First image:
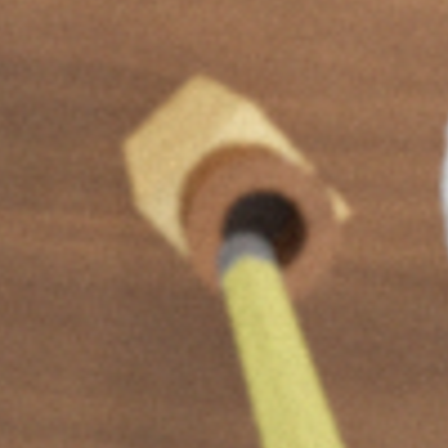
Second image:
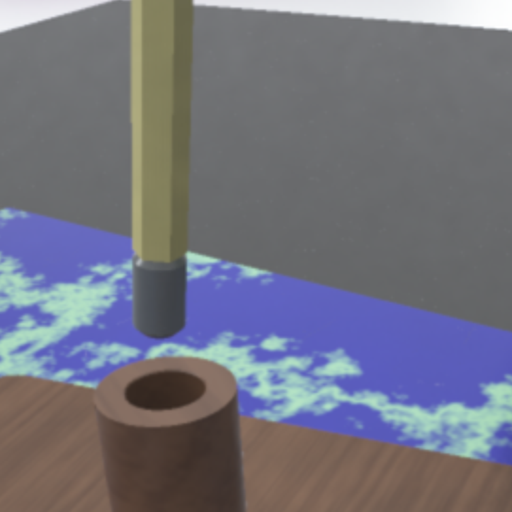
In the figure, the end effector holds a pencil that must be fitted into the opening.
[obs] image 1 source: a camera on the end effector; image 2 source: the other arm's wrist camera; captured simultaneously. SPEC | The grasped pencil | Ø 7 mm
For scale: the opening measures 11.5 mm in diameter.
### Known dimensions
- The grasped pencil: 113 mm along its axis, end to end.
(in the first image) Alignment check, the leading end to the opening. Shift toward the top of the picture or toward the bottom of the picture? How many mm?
2 mm up

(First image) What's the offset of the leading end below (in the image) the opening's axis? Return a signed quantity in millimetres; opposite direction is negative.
2

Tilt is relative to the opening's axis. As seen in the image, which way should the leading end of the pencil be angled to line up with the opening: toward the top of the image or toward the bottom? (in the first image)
bottom

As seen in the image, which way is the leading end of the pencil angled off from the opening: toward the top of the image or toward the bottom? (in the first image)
top
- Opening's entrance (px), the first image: (263, 232)
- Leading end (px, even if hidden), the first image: (243, 259)
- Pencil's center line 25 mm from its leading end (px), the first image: (262, 320)
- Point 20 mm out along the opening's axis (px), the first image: (280, 254)
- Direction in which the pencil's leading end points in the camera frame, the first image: [-0.14, -0.27, 0.95]
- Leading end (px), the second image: (159, 329)
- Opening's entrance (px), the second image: (165, 389)
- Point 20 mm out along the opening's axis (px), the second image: (149, 256)
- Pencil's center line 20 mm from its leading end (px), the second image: (160, 185)
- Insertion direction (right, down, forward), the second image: [0.08, 0.84, 0.54]
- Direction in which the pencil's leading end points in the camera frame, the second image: [-0.04, 0.81, 0.58]
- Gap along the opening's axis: 11 mm
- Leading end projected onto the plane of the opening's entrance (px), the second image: (167, 403)
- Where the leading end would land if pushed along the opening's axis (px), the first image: (235, 247)

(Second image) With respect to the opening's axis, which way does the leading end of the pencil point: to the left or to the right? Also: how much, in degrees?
6.3° left

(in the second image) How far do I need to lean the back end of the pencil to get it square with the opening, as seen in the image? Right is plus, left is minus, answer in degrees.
-6.3°

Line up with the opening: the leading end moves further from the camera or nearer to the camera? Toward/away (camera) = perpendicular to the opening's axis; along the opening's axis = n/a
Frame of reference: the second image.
Further

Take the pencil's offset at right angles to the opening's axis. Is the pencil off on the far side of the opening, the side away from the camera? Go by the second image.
No
